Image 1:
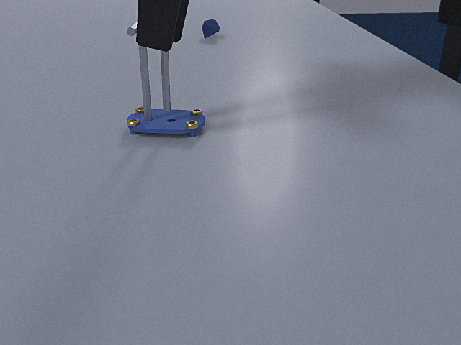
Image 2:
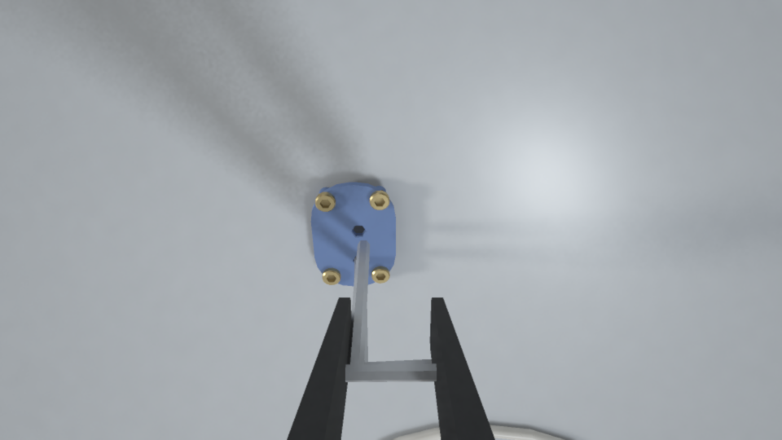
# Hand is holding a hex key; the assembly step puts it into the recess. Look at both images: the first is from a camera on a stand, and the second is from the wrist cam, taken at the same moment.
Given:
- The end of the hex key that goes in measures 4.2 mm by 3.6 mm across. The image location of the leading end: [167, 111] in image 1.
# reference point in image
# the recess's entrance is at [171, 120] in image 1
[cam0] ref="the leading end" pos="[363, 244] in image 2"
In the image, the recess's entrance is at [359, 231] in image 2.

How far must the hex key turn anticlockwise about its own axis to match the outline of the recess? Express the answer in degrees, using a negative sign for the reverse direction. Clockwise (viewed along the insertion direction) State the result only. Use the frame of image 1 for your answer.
0

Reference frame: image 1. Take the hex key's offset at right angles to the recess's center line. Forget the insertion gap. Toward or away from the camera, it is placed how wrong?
Too much toward the camera

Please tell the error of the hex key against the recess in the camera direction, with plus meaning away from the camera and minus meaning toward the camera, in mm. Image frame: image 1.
-1.2 mm

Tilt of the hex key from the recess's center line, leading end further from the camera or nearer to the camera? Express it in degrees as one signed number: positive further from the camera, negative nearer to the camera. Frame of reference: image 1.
-3

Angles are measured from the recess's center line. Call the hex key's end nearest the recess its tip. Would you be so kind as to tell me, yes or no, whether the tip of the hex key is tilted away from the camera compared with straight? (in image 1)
No
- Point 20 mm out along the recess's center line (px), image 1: [169, 83]
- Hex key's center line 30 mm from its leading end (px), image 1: [164, 53]
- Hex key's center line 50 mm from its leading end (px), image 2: [355, 357]
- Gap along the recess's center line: 5.8 mm
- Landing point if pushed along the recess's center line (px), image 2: [363, 235]
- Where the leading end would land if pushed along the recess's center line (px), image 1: [167, 121]
